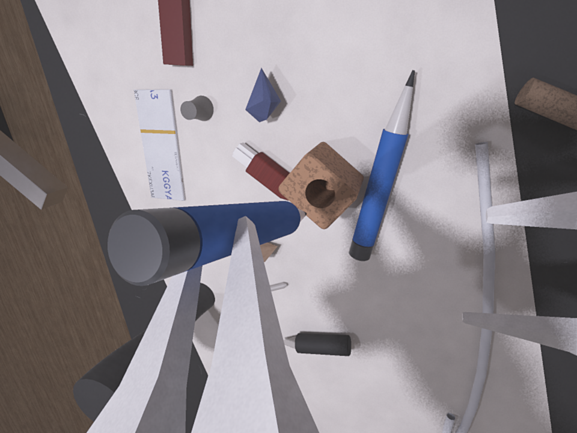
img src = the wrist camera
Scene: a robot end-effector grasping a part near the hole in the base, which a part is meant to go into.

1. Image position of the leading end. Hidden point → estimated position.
[305, 213]
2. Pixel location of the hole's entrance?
[319, 193]
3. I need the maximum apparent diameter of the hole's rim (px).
30
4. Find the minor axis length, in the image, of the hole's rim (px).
28
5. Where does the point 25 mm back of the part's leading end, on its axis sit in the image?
[291, 216]
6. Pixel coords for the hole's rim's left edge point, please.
[305, 192]
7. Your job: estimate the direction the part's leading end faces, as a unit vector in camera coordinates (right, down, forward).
[0.32, -0.06, 0.95]
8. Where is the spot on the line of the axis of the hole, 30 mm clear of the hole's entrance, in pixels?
[308, 210]
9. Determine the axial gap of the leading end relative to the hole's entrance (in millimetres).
22.0
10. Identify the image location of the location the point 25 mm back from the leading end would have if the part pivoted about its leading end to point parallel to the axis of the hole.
[293, 231]
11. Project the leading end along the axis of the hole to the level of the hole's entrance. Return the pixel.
[314, 201]
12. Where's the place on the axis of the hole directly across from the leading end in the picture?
[311, 205]
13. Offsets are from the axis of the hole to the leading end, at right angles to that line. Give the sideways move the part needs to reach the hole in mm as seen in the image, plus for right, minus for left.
+3.5 mm
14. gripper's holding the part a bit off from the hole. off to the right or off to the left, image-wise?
to the left
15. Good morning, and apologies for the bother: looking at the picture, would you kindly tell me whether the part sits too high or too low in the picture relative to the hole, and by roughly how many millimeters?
Too low, by 5.3 mm
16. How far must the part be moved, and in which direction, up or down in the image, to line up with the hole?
5.3 mm up
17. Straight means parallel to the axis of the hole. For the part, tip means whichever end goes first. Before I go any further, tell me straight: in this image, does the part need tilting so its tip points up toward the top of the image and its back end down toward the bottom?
Yes
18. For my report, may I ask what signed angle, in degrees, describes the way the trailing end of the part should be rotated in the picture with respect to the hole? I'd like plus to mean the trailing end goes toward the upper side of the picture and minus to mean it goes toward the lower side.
-17°
